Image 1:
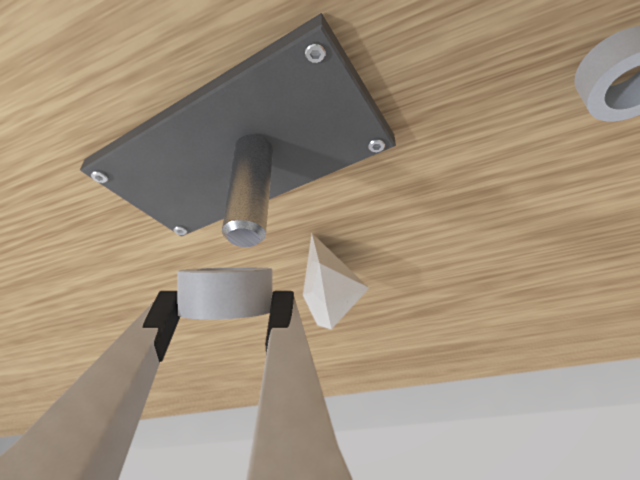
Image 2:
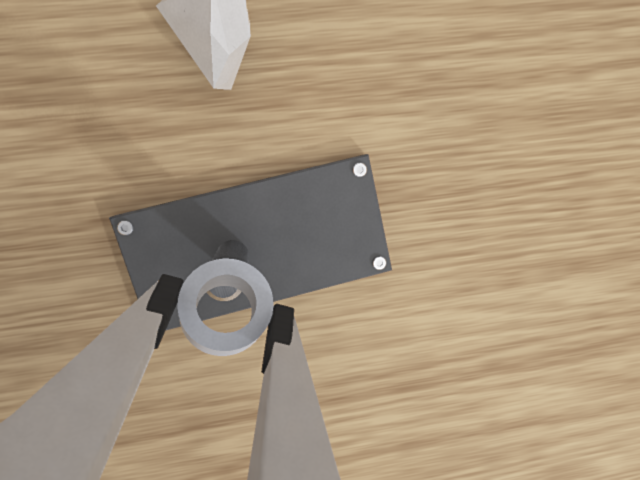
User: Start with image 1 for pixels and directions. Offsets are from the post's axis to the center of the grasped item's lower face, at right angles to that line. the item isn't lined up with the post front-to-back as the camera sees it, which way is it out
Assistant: forward, toward the camera
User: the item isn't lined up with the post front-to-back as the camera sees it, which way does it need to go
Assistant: back, away from the camera
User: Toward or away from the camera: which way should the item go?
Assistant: Away from the camera
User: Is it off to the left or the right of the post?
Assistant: left
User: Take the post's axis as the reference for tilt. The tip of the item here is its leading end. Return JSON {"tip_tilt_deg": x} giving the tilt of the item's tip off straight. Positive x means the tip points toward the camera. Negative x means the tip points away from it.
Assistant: {"tip_tilt_deg": 33}
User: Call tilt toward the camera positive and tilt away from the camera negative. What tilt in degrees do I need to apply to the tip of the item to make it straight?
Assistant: -33°
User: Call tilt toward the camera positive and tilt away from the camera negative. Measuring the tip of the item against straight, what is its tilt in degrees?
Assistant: +33°
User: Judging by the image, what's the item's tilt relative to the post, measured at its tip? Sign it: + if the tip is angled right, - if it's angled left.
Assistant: -8°
